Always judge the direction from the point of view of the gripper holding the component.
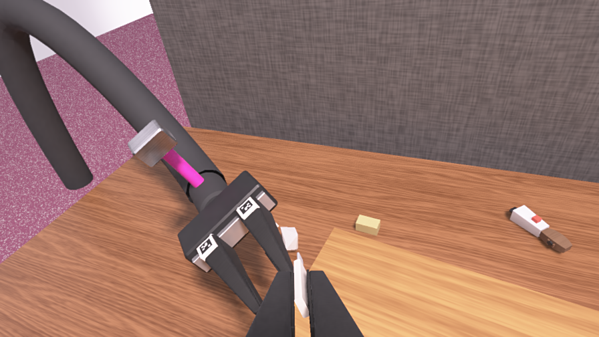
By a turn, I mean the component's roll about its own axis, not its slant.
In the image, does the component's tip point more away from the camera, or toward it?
Away

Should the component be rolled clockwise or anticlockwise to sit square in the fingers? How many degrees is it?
23° clockwise
